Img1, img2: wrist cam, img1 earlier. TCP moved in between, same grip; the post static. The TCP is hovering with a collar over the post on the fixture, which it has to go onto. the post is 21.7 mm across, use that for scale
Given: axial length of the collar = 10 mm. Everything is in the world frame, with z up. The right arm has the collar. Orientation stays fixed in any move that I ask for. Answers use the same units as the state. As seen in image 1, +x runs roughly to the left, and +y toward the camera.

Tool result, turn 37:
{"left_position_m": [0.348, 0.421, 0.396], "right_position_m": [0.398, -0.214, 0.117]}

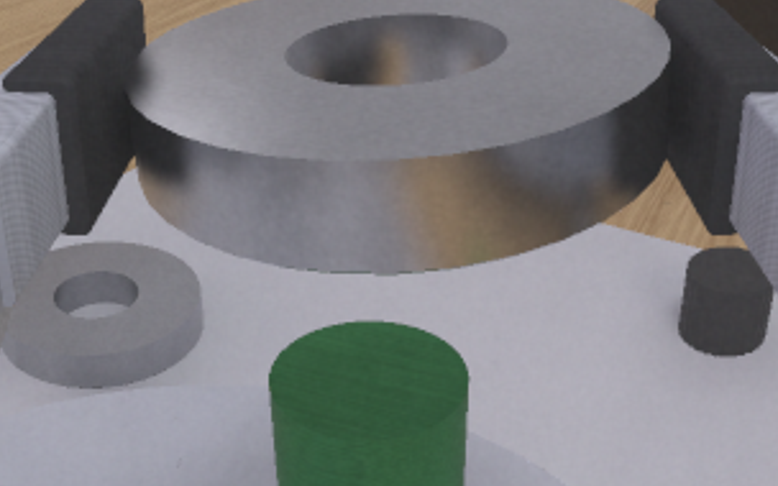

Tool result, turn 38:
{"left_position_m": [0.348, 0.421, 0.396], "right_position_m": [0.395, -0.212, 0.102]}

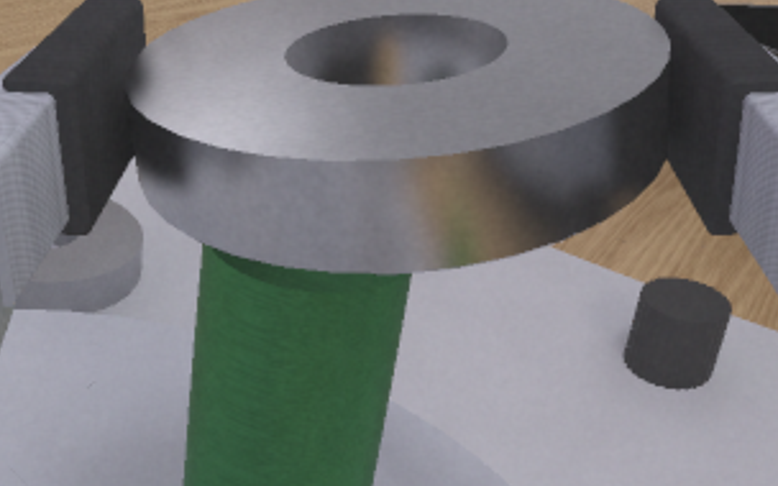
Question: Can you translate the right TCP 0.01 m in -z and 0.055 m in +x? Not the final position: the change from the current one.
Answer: [0.055, 0.000, -0.010]
